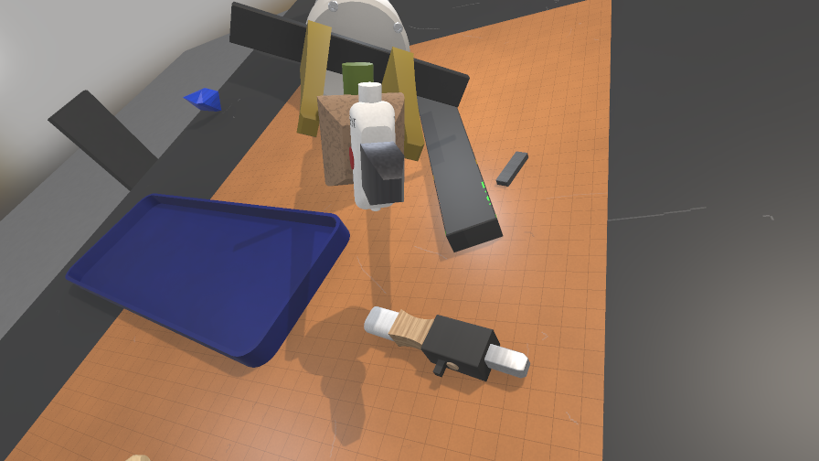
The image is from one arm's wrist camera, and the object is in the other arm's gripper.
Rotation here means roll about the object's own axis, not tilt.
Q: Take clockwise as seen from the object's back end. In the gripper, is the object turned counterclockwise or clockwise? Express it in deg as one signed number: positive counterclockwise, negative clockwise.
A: -16
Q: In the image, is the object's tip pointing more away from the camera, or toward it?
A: toward
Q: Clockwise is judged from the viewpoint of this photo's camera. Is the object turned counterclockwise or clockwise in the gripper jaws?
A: counterclockwise
